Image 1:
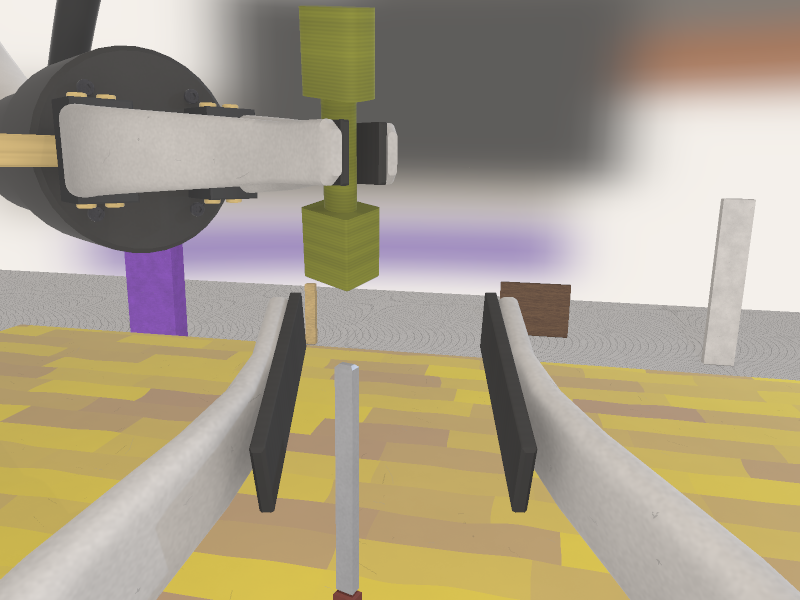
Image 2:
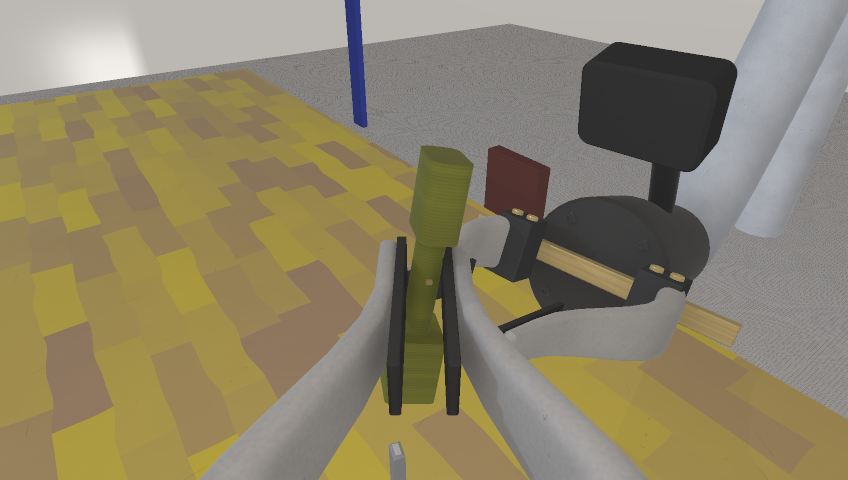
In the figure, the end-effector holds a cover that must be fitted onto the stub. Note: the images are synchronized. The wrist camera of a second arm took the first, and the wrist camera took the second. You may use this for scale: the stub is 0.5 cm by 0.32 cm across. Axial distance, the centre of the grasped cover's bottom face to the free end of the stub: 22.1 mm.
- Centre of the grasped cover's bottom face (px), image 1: (342, 276)
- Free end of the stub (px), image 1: (346, 363)
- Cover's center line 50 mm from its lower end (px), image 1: (337, 42)
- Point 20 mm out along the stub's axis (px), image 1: (346, 282)
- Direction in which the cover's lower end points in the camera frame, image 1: [-0.02, 0.90, 0.44]
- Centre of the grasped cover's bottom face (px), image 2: (405, 385)
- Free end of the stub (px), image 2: (396, 449)
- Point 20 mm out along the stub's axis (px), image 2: (394, 396)
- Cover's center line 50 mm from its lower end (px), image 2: (440, 185)
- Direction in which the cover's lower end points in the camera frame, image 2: [-0.16, 0.92, 0.37]
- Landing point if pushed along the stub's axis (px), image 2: (406, 443)
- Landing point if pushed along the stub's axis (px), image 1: (342, 367)
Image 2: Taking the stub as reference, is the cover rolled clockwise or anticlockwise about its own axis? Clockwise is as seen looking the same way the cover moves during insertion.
Clockwise
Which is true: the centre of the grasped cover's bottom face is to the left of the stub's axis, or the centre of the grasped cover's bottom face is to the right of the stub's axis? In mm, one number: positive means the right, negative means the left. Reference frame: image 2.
2.7
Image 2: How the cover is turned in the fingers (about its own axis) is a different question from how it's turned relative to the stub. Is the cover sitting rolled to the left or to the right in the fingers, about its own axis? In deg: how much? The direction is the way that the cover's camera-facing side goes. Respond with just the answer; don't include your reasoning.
Right, 11 degrees
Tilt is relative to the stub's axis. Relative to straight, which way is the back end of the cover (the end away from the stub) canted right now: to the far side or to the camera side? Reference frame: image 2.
Far side
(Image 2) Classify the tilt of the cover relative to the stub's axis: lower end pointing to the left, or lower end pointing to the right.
Left
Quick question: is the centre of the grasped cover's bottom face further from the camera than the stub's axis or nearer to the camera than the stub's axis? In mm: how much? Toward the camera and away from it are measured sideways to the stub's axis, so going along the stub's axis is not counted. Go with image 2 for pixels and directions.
Further, 1.4 mm
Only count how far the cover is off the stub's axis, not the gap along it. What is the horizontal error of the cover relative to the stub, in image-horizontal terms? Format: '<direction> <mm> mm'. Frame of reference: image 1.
left 1.1 mm
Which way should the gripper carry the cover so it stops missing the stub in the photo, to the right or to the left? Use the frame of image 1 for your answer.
It should carry it to the right.
